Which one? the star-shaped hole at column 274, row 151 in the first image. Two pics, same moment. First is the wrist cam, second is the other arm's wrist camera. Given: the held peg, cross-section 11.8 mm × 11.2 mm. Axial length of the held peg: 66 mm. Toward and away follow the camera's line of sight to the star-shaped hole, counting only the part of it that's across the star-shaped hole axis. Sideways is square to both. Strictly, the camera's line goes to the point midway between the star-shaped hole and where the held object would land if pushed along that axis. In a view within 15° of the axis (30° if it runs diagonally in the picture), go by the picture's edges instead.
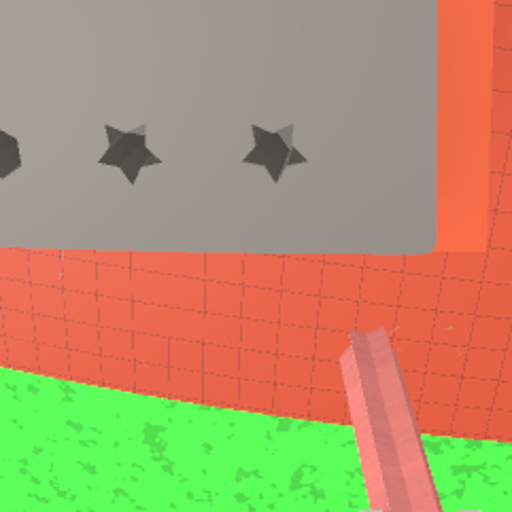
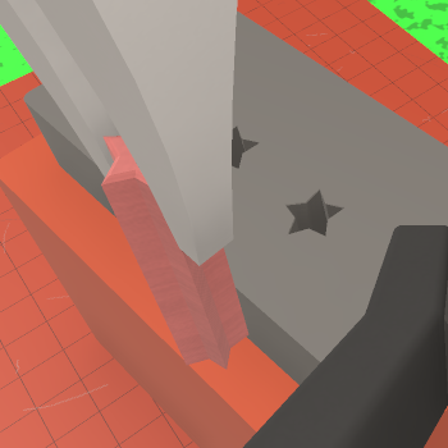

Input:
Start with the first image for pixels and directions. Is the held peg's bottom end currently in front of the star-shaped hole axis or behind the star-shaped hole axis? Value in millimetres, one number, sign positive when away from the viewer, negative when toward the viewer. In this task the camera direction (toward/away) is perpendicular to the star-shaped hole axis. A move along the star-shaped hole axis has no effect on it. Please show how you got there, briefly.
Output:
The first image: tip at (366, 345), star-shaped hole at (274, 151)
The second image: tip at (214, 342), star-shaped hole at (312, 214)
Let g be the gap along the axis, d the offset away from the first image's camera, and s the offset to the right in the first image
s ≈ 27.5 mm
In the first image it looks 28.9 mm out along the axis: 0.39 g + 0.9 d - 0.19 s = 28.9
In the second image it looks -17.9 mm out along the axis: 0.63 g - 0.21 d - 0.75 s = -17.9
Solving: g = 14.8 mm, d = 31.5 mm
Answer: +31.5
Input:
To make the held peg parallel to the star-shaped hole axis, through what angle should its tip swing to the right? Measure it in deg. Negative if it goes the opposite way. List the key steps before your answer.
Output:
Tip at (366, 345)
30 mm back along its center line: (390, 441)
If it were straight, that would be at (357, 438)
The difference has a component of 33.3 px to the right
At about 5.63 px/mm, that's 33.3 / 5.63 = 5.9 mm
Its back end leans asin(5.9 / 30) = 11° that way, so its tip points to the left
Answer: +11
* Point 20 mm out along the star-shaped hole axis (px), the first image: (256, 190)
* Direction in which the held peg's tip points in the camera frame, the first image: [-0.19, -0.40, 0.90]
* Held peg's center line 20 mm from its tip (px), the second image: (198, 298)
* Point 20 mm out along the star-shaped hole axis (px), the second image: (298, 157)
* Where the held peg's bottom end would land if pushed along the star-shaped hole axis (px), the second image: (232, 380)
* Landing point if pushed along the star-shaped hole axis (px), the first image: (370, 308)
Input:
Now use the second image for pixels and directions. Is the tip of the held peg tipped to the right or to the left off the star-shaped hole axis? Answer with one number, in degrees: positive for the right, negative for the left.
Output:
-3
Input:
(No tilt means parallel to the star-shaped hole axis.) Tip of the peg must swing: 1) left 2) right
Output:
2
